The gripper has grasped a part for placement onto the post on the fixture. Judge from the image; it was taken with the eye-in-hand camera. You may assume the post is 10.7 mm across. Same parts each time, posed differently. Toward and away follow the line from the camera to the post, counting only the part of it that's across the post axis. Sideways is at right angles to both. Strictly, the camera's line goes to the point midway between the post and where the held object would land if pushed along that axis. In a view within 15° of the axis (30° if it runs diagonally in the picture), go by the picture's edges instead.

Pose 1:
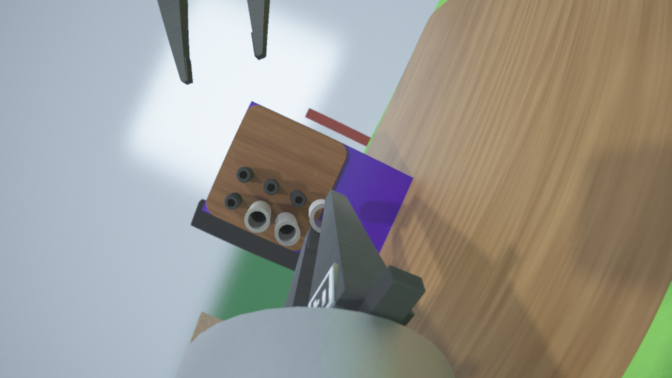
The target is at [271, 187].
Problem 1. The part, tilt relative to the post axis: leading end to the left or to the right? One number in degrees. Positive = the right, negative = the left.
+5
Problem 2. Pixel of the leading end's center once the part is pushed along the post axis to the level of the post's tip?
[318, 209]

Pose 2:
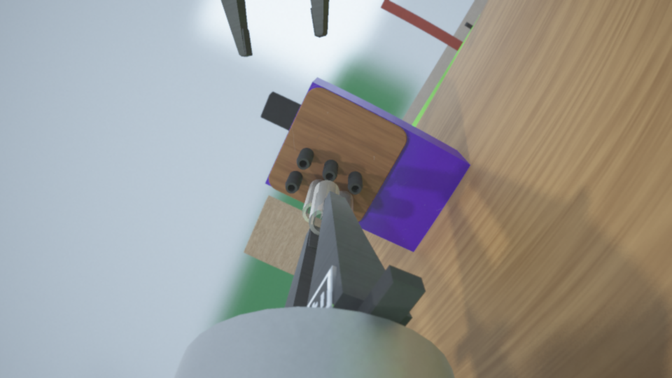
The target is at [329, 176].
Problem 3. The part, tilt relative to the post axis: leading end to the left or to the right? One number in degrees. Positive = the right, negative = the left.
-1
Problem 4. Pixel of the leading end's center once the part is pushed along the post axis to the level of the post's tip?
[329, 176]

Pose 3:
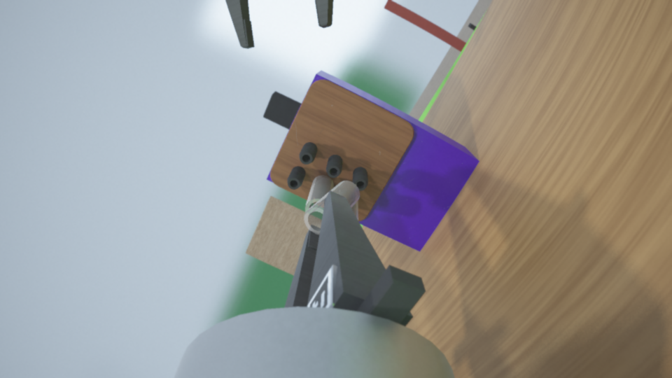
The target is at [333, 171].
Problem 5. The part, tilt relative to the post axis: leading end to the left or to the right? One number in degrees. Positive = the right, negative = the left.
+20
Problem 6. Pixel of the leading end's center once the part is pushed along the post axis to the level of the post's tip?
[348, 180]

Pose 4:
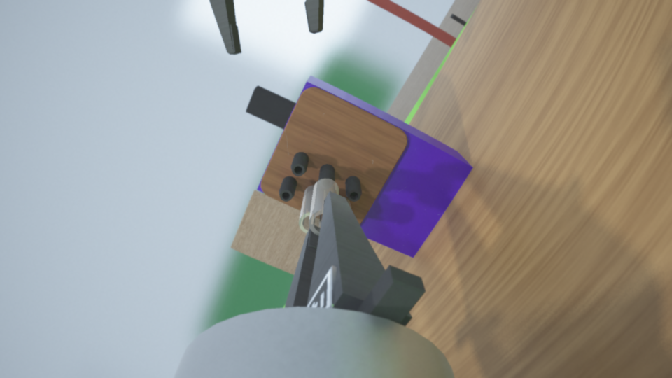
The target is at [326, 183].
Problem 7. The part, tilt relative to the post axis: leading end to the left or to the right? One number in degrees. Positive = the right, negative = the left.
0
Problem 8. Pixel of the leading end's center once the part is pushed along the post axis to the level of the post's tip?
[326, 183]

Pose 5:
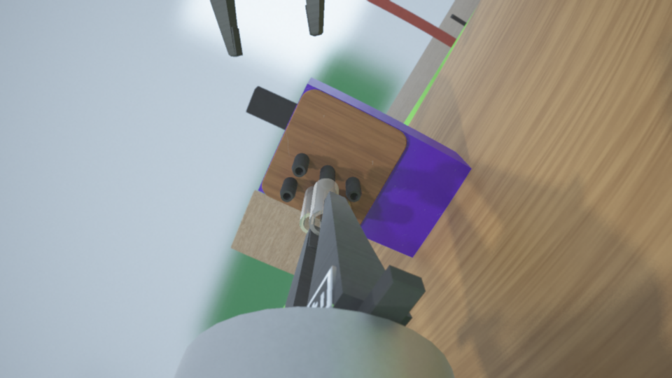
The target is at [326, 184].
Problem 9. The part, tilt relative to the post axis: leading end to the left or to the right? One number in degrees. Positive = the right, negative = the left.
0
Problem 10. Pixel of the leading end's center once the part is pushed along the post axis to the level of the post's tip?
[326, 181]

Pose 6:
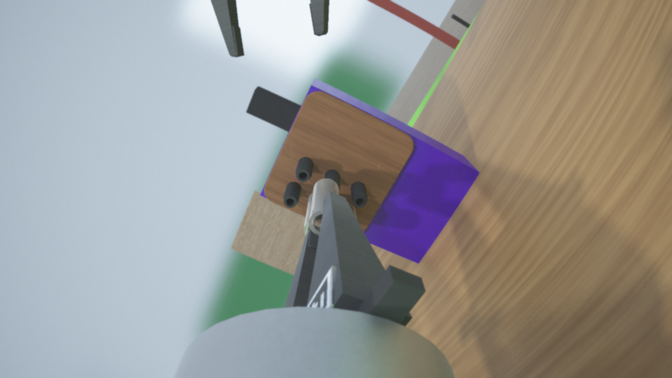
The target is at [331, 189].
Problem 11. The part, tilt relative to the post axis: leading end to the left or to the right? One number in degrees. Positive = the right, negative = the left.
0
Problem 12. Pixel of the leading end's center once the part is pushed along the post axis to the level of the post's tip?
[326, 186]

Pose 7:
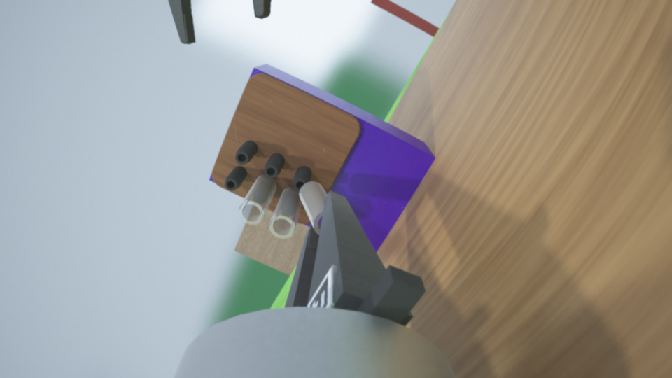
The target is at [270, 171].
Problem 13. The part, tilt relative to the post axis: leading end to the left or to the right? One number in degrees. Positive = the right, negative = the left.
-15
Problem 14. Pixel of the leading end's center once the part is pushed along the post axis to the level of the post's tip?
[312, 191]
